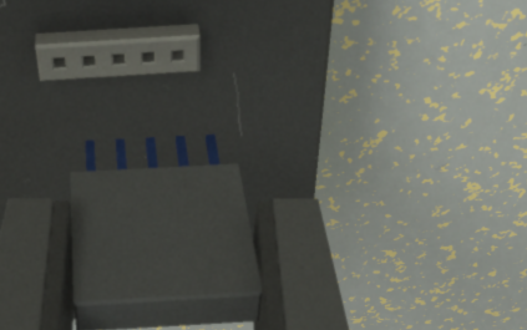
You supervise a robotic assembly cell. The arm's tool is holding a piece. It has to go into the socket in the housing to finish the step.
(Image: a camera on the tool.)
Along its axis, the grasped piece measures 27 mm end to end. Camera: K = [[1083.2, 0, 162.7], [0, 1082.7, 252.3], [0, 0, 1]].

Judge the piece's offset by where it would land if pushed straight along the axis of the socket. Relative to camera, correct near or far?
Near
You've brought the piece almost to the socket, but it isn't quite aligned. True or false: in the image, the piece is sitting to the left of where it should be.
False
